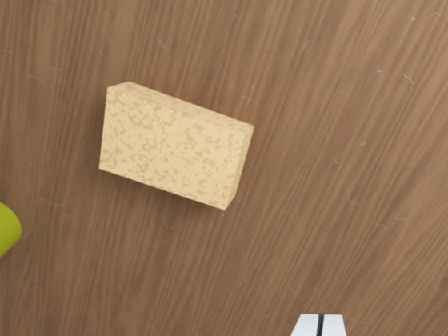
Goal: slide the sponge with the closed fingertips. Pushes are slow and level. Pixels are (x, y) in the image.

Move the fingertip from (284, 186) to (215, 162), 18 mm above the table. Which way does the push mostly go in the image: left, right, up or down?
left

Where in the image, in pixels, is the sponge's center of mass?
(178, 146)

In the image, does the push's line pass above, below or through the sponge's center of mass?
Through it

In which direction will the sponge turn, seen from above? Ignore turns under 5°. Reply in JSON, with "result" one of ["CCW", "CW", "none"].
{"result": "none"}
